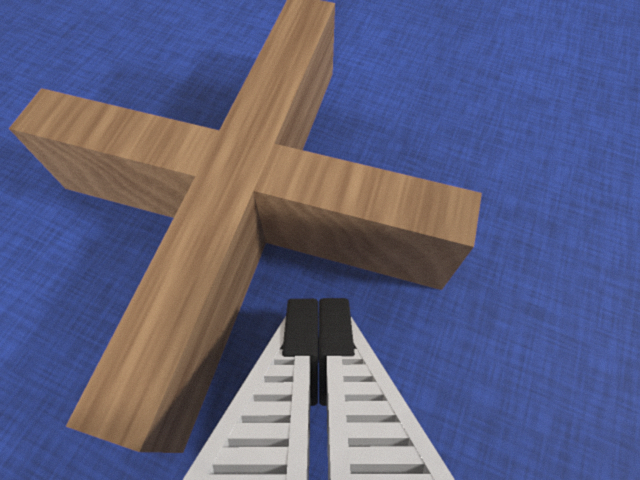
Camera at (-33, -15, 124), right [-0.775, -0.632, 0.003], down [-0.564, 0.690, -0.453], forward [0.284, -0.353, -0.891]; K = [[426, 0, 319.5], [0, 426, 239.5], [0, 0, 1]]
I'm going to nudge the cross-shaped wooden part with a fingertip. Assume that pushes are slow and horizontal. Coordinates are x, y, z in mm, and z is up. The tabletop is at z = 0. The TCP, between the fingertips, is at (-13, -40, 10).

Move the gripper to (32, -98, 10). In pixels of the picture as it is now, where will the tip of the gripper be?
(325, 119)

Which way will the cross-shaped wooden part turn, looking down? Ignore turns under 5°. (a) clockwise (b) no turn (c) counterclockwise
c

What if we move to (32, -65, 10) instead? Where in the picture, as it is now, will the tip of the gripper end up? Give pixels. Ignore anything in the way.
(259, 178)
